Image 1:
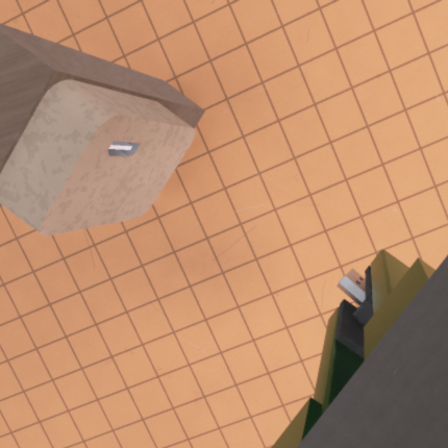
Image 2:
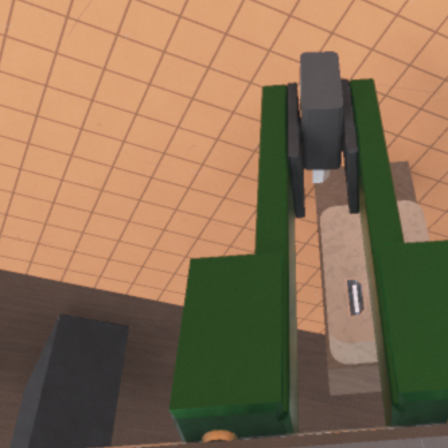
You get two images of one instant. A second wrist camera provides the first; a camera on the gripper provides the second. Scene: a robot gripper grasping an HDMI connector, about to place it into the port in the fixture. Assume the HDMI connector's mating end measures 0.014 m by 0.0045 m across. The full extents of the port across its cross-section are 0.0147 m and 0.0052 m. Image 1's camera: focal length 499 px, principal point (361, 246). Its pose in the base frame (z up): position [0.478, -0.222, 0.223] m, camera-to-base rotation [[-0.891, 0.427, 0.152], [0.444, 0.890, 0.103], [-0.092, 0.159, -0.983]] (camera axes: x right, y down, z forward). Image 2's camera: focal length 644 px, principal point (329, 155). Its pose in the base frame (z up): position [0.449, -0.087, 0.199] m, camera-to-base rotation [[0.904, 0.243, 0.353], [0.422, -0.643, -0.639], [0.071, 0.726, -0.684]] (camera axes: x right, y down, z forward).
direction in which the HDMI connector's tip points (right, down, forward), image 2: [-0.02, 0.63, 0.78]

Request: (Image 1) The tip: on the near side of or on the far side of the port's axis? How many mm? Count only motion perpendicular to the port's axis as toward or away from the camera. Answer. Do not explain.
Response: near side, 5 mm

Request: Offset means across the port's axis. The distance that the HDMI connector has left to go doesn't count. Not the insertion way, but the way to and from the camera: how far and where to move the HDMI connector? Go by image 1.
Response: 5 mm farther from the camera
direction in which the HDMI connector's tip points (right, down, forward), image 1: [-0.76, -0.65, 0.05]

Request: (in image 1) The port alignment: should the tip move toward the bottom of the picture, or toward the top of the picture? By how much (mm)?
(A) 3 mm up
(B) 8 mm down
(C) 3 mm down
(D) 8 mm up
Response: B
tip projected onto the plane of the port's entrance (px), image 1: (134, 122)

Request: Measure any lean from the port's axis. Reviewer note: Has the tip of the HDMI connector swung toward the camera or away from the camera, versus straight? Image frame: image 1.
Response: The tip has swung 4° away from the camera.
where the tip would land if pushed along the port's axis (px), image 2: (330, 304)
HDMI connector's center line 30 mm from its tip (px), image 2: (320, 83)
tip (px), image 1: (343, 277)
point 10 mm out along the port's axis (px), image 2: (355, 282)
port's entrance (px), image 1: (123, 149)
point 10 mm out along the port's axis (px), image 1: (150, 169)
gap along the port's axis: 76 mm
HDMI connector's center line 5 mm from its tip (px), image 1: (356, 288)
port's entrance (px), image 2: (355, 297)
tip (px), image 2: (320, 162)
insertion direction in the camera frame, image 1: [-0.80, -0.59, -0.02]

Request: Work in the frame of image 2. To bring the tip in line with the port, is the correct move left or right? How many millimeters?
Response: right, 9 mm

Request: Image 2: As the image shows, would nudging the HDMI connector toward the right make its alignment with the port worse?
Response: No
